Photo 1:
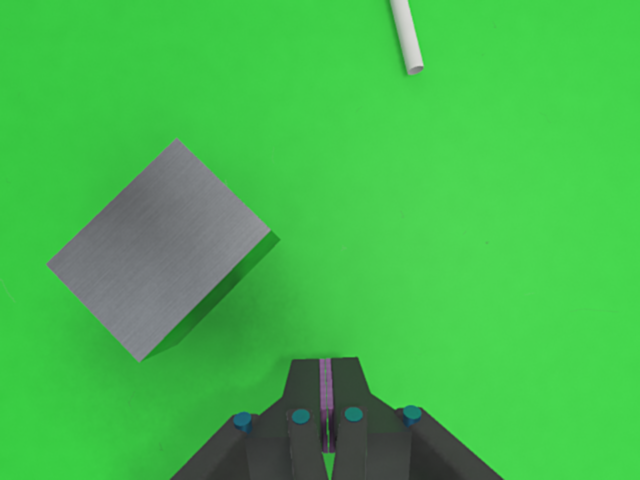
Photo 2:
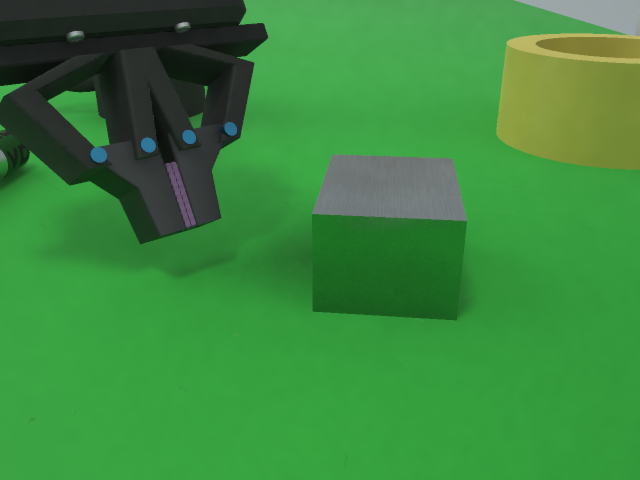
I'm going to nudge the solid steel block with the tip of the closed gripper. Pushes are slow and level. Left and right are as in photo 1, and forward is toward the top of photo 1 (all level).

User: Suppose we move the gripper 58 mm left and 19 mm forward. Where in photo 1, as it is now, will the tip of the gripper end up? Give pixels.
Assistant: (151, 320)

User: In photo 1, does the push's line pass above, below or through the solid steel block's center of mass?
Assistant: Below it

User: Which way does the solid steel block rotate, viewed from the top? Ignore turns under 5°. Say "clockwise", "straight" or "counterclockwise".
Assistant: clockwise
